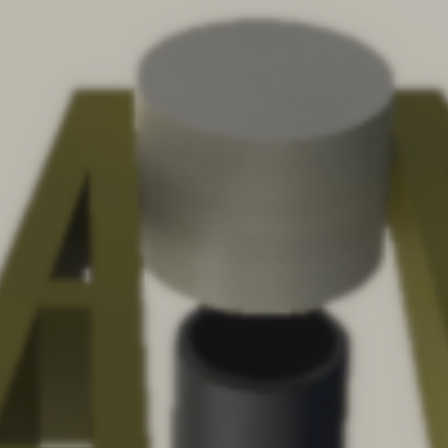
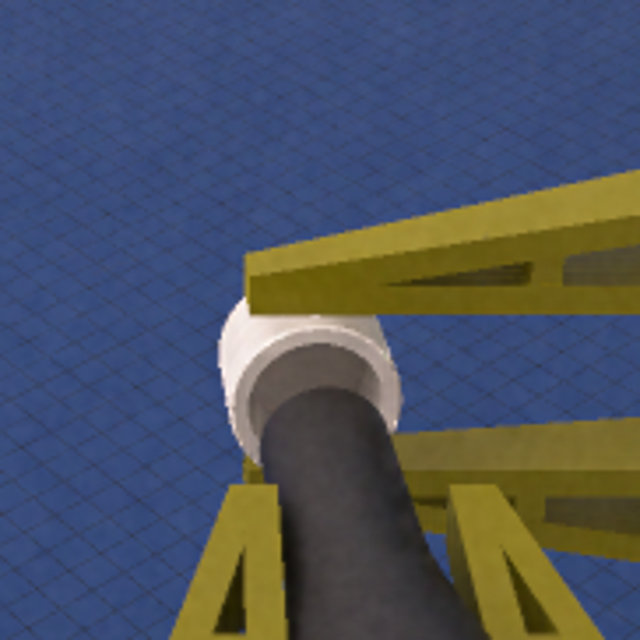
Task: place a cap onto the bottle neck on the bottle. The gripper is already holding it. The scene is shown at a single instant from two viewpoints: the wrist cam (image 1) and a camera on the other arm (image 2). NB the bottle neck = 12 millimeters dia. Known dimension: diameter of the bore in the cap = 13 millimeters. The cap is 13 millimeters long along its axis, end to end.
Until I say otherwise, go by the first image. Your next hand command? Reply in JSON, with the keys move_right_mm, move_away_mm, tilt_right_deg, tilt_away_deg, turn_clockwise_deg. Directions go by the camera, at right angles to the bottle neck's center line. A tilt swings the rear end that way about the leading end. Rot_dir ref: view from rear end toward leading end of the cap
{"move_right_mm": 0.4, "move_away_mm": 0.2, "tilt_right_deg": 0, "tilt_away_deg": 0, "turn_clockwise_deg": 0}
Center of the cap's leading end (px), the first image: (259, 246)
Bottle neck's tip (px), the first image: (262, 338)
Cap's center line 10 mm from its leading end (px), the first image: (264, 112)
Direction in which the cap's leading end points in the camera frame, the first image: [-0.01, 0.90, 0.43]
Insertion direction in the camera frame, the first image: [-0.01, 0.90, 0.43]
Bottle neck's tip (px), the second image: (324, 445)
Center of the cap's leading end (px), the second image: (316, 406)
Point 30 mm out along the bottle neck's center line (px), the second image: (288, 313)
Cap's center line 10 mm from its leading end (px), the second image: (304, 361)
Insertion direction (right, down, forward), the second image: [0.08, 0.43, -0.90]
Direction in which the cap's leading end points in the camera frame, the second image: [0.08, 0.43, -0.90]
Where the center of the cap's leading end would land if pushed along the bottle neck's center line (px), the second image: (325, 441)
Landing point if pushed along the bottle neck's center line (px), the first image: (256, 339)
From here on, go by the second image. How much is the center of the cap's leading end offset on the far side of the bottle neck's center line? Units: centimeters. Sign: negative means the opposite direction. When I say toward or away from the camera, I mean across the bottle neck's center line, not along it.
0.0
